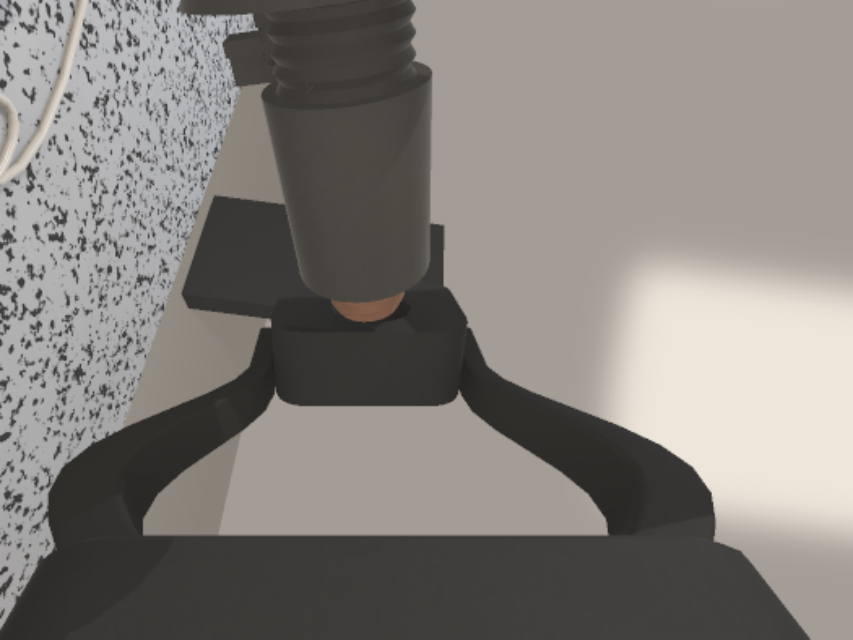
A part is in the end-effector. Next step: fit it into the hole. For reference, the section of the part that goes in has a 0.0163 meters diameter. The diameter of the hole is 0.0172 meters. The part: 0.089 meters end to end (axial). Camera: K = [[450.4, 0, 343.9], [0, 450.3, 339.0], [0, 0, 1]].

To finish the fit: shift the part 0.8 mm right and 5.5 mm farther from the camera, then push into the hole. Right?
Not yet. Swing the part's back end 5.6 degrees right and 17.2 degrees farther from the camera, pivoting on its leading end. Then make that move, and slide it straight in.
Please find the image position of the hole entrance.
[371, 306]
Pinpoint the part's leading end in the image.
[367, 301]
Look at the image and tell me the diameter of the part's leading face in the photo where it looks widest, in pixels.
61 px
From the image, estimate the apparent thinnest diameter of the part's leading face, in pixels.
38 px
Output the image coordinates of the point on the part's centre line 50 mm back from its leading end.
[340, 37]
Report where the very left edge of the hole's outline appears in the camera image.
[335, 305]
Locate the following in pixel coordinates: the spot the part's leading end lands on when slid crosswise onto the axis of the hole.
[371, 293]
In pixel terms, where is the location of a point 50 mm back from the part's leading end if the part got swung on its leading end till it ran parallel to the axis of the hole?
[374, 33]
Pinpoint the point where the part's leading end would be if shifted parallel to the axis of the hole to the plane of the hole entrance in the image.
[367, 315]
